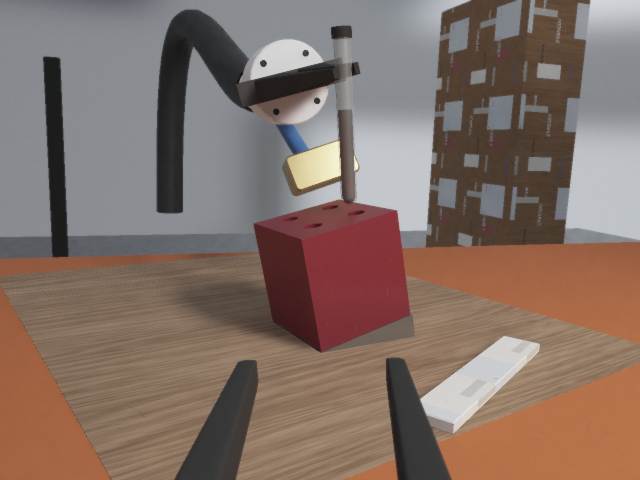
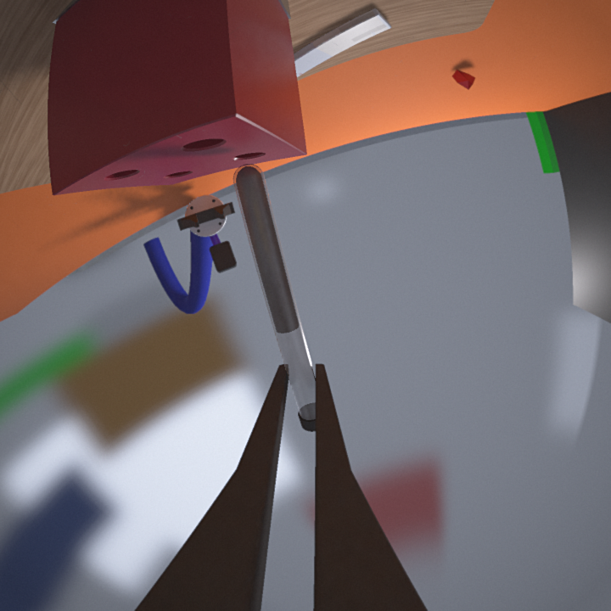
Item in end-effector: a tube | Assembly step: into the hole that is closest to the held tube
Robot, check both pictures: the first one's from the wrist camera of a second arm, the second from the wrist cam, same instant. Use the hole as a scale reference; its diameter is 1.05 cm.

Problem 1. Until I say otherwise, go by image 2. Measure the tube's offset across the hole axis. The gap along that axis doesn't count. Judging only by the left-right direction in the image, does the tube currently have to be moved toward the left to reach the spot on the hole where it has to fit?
No

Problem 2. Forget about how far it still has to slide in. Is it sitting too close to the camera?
Yes

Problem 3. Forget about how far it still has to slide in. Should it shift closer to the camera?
No

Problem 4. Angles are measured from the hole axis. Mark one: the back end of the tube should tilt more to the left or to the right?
left
